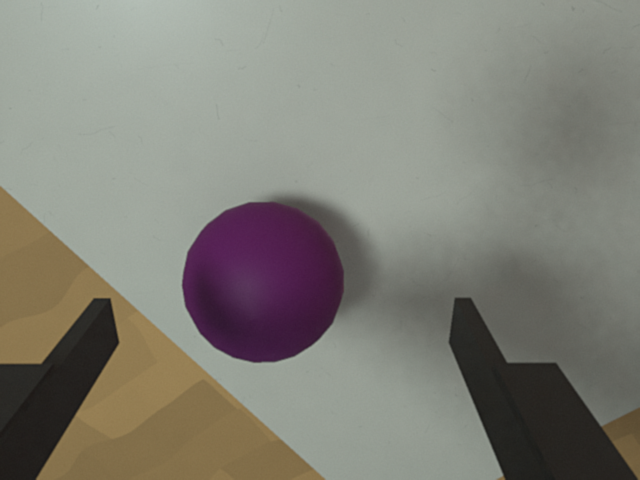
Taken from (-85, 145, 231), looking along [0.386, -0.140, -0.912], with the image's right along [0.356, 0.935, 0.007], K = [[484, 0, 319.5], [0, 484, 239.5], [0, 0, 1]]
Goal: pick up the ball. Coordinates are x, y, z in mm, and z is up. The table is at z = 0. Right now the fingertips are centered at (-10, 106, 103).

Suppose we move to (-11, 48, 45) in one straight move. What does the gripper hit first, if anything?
The ball

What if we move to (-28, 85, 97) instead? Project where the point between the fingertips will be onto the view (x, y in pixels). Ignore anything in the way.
(201, 280)

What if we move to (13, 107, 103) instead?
(313, 371)

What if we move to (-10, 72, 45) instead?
(219, 267)

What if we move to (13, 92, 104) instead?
(271, 386)

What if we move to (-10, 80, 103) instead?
(208, 343)

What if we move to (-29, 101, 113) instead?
(239, 287)

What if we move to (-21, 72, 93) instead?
(177, 305)

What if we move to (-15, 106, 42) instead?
(287, 227)
